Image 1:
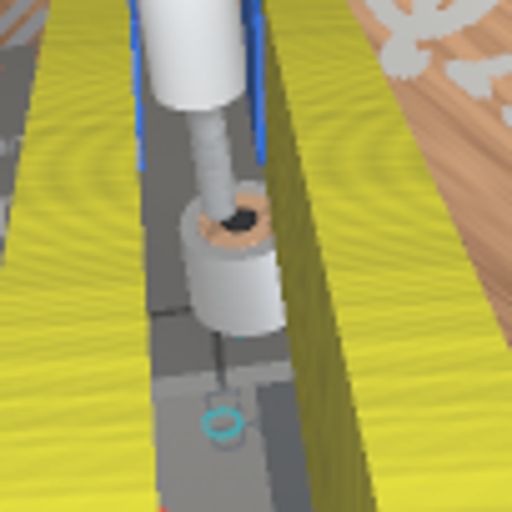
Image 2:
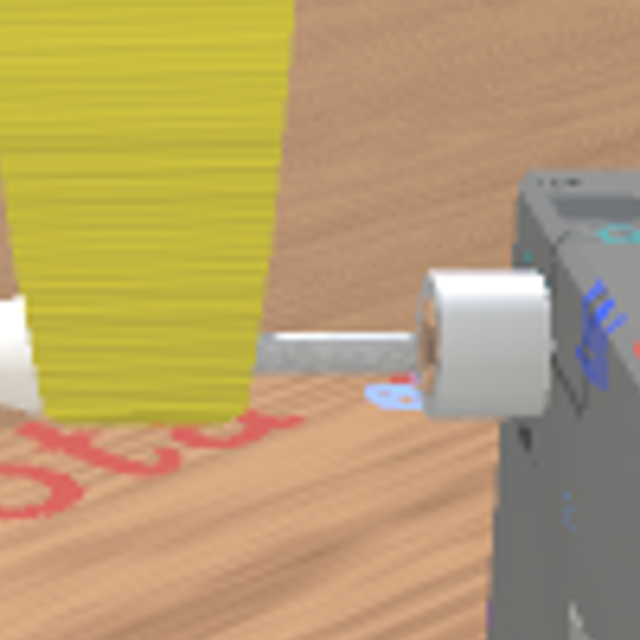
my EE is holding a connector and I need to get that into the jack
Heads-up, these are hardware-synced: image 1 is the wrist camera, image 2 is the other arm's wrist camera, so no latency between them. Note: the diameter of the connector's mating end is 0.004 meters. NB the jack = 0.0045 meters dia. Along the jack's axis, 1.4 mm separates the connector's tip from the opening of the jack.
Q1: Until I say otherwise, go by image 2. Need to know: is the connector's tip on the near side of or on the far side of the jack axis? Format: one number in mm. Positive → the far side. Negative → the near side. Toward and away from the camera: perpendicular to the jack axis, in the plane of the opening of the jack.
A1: -2.0

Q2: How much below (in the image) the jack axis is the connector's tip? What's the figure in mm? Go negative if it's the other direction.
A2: 0.6
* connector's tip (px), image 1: (220, 213)
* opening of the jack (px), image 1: (239, 220)
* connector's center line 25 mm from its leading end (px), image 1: (192, 28)
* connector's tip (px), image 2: (417, 352)
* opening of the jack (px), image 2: (428, 345)
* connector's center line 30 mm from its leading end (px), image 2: (104, 353)
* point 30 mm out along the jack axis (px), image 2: (117, 346)
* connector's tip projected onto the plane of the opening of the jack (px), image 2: (432, 352)
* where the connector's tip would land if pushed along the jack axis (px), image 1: (221, 223)
